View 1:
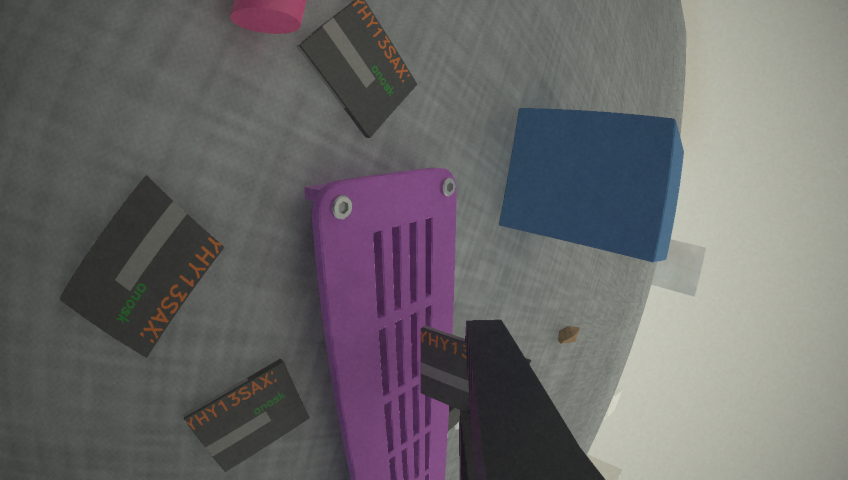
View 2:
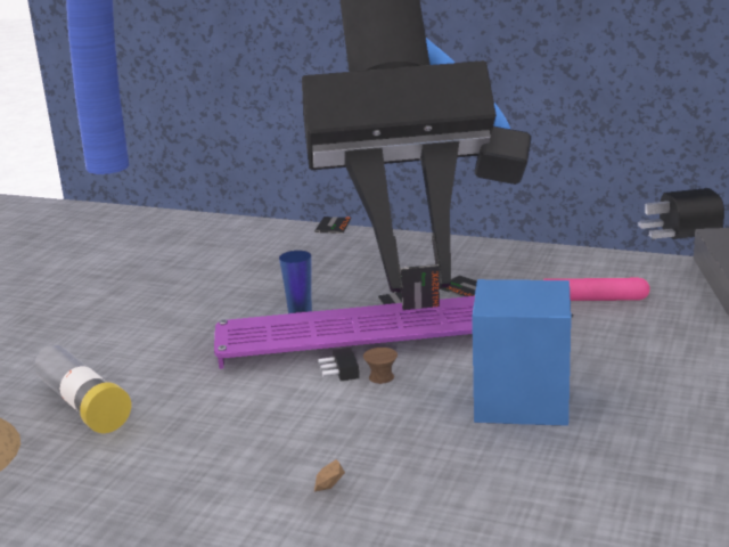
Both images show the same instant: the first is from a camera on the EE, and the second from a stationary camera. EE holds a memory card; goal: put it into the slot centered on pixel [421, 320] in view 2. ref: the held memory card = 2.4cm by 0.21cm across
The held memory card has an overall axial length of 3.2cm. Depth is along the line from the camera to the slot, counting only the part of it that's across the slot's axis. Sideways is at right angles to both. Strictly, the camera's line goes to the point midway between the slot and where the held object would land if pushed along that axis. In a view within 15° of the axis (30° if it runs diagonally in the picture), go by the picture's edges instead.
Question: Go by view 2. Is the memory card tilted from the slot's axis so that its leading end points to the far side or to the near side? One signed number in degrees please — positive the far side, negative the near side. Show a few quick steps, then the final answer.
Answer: If it were straight, the memory card would be seen about 64° from end-on
It's seen about 54° from end-on
Its rear end leans 64 - 54 = 10° to the near side, so its leading end points to the far side
Final answer: 10
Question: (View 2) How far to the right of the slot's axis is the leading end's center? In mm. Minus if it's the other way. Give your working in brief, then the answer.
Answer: Leading end at [420, 307], slot at [421, 320]
Gap along the axis ≈ 7.0 mm
Pushed straight in, it lands at [421, 317]
Its miss has a component of 0.0 px left
Scale that way ≈ 1.55 px/mm
Offset = 0.0 / 1.55 = 0.0 mm
Final answer: 0.0
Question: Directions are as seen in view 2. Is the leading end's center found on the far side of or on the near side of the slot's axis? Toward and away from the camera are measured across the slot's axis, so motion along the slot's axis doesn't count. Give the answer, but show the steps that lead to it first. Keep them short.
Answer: View 2: leading end at [420, 307], slot at [421, 320]
View 1: leading end at [422, 360], slot at [414, 347]
Let g be the gap along the axis, d the offset away from view 2's camera, and s the offset to the right in view 2
s ≈ 0.0 mm
In view 2 it looks 8.1 mm out along the axis: 0.89 g + 0.45 d = 8.1
In view 1 it looks 3.8 mm out along the axis: 0.8 g - 0.48 d - 0.35 s = 3.8
Solving: g = 7.1 mm, d = 3.9 mm
Final answer: far side
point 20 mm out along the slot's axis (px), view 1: [464, 374]
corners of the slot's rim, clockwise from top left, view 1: [411, 315], [417, 312], [418, 376], [412, 379]
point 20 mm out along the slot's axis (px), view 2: [420, 292]
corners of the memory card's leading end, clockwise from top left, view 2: [402, 308], [438, 305], [439, 306], [402, 310]
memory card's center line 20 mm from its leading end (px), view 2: [420, 282]
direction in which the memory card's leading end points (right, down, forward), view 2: [0.05, 0.83, 0.56]
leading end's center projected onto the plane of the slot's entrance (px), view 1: [405, 351]
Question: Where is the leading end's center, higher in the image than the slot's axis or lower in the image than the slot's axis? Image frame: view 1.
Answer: lower
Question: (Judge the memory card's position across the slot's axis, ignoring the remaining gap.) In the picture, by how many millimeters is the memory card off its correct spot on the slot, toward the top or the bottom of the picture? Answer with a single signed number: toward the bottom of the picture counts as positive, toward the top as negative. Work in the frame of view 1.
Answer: +2.4 mm
